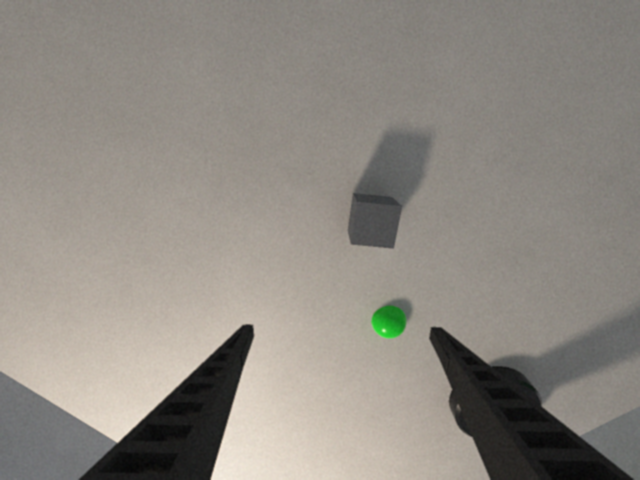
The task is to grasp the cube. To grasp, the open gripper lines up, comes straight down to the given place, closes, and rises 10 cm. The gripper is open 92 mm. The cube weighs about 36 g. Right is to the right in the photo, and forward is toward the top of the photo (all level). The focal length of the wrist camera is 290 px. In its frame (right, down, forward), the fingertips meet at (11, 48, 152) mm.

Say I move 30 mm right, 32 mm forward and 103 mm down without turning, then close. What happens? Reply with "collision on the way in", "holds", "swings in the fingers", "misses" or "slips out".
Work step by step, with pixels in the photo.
Open fingertips: (316, 217) and (428, 218)
Their height above the table: 17 mm
Way in: clear.
The fingers overlap it by 17 mm from their tips.
Width at the pads: 34 mm
Once gripped, the pads press on it about 5° from head-on.
Weight: about 36 g
Center of mass: (372, 219), 1 mm horizontally from the middle of where it's gripped
The pads can hold that.
Answer: holds
